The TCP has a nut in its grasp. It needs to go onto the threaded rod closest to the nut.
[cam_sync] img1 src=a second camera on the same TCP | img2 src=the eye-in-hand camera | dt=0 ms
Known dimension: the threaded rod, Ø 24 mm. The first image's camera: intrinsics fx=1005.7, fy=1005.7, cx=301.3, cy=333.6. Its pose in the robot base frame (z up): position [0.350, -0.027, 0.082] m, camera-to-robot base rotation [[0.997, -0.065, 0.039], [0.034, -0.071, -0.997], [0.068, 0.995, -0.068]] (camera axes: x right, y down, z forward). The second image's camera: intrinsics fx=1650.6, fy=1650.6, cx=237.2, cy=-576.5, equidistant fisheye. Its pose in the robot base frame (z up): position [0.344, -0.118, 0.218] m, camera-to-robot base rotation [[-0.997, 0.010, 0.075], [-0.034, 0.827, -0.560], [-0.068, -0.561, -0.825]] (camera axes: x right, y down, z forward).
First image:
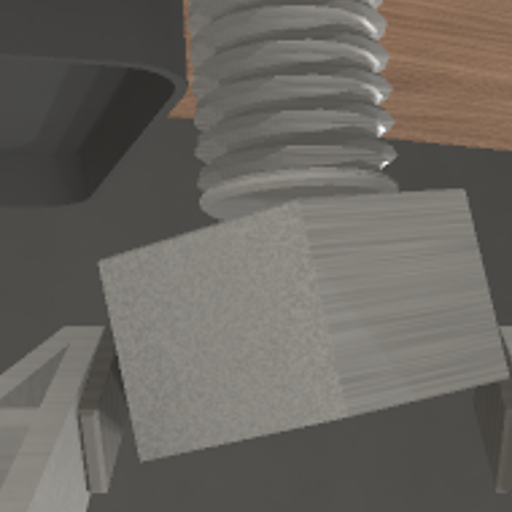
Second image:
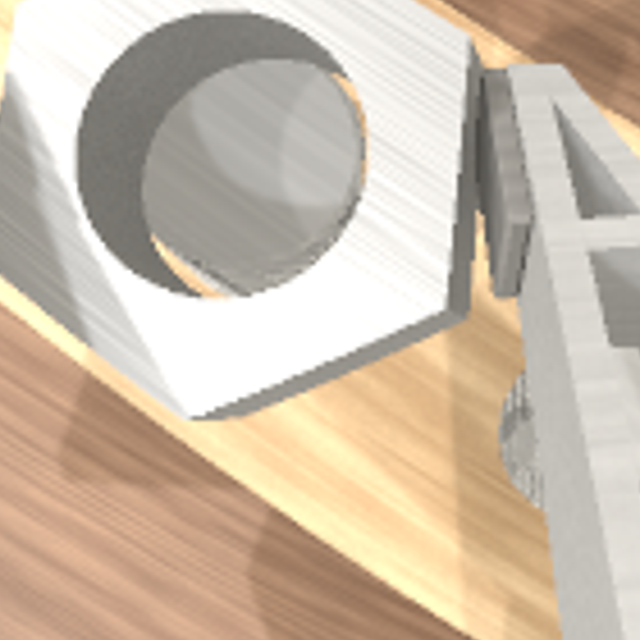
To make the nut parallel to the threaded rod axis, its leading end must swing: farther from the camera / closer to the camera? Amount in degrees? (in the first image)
0.3° closer

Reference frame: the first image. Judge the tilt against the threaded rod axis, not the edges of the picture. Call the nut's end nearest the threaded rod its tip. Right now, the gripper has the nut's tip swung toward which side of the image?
Left

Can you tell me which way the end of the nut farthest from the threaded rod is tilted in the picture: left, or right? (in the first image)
Right

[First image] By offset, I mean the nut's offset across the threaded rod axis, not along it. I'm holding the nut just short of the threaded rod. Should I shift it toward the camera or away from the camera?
I should shift it away from the camera.

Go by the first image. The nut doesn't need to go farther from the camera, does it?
Yes, it does.
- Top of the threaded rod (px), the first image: [299, 206]
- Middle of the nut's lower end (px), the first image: [275, 243]
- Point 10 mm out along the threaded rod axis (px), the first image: [304, 290]
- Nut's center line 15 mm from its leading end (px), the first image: [304, 373]
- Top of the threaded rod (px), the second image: [241, 150]
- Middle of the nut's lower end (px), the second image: [270, 184]
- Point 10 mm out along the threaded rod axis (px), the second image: [233, 133]
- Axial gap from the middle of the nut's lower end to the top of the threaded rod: 4.9 mm
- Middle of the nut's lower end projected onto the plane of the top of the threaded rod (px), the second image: [272, 191]
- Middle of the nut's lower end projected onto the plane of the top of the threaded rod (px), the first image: [272, 200]

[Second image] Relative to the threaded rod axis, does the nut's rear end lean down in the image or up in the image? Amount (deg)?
0.2° down
